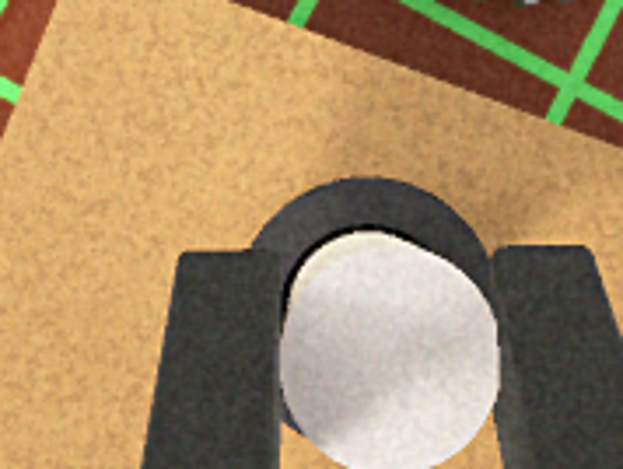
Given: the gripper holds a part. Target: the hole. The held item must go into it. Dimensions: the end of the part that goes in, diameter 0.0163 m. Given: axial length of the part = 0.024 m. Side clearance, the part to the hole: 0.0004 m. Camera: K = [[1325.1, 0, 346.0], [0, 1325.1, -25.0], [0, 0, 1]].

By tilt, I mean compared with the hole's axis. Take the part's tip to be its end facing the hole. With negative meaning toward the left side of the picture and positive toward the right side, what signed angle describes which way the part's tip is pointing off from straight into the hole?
-2°
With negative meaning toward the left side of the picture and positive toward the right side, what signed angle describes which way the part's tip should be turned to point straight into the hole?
+2°
